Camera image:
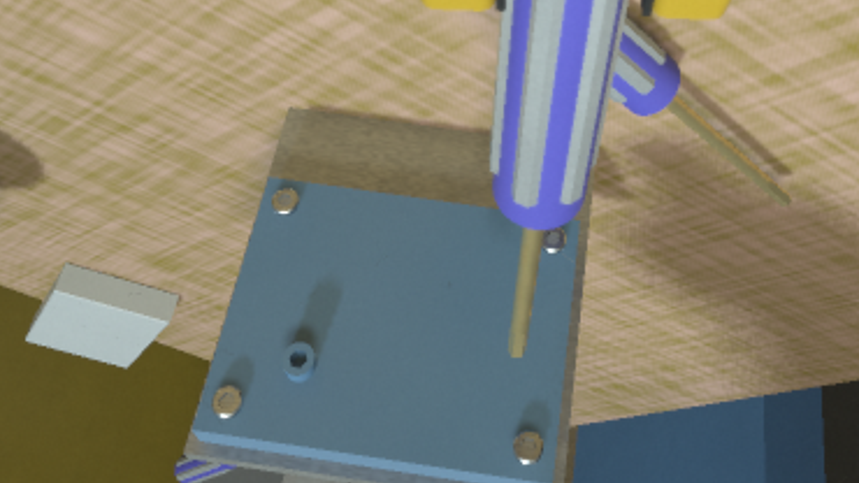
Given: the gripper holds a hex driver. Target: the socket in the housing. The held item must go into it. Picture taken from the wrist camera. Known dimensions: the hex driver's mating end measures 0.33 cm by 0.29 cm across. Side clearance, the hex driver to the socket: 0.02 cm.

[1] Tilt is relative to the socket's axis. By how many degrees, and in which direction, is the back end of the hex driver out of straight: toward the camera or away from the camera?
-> 5°, away from the camera
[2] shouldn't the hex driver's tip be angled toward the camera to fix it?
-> no
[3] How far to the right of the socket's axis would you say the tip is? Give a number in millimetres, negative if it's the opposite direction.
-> 40.6
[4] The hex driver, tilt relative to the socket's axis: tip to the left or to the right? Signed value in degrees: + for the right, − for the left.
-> -3
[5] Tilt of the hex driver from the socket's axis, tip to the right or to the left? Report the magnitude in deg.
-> 3° left
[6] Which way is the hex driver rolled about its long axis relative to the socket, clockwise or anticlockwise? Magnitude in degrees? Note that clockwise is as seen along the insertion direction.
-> Hard to tell from this view: probably between 22° clockwise and 10° anticlockwise. A closer look or another angle would help.
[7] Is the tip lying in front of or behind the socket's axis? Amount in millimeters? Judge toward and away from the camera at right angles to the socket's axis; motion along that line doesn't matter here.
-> 15.2 mm in front
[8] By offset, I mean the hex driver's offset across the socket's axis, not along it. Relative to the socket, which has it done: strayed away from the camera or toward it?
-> toward
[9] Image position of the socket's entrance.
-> x=298, y=358
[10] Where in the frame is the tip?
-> x=516, y=350
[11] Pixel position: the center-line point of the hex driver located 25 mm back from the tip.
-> x=525, y=287
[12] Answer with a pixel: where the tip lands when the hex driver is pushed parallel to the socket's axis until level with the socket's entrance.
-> x=513, y=389
